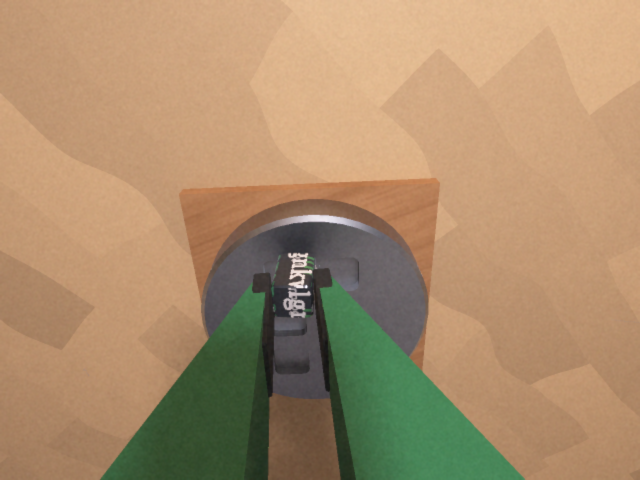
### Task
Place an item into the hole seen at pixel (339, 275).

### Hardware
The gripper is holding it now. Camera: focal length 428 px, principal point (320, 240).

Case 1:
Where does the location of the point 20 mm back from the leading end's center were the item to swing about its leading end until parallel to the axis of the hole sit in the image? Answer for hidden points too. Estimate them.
(296, 298)
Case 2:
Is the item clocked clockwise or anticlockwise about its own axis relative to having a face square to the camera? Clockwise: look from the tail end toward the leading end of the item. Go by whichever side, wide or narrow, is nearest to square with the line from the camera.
Anticlockwise
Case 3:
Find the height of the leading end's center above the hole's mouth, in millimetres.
7 mm
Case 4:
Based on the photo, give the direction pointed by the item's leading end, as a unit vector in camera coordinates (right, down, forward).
[0.06, -0.53, 0.85]
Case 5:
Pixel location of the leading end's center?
(298, 268)
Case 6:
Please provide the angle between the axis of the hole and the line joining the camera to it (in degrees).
32°
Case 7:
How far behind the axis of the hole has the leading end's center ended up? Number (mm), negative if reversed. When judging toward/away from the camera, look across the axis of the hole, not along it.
-8
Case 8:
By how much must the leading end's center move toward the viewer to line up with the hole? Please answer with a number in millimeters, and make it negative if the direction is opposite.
-8
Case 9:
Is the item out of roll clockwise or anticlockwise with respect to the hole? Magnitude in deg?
0°
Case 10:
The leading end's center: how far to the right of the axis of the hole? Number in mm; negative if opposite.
-16
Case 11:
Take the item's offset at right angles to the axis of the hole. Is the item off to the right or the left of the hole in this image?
The left
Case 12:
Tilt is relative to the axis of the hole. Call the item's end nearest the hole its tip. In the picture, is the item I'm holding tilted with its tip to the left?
No
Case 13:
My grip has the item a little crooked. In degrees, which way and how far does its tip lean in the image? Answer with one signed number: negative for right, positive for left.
-4°
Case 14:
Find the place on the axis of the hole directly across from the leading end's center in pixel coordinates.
(340, 285)
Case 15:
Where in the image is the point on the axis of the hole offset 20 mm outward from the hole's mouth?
(342, 303)
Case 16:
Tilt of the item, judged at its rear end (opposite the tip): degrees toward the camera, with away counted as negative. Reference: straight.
-4°
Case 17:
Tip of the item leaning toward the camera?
Yes
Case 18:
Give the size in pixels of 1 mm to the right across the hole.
2.4
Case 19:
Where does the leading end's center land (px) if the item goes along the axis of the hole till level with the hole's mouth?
(298, 258)
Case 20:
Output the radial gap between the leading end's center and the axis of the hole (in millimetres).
18 mm
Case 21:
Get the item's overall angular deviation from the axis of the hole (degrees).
6°
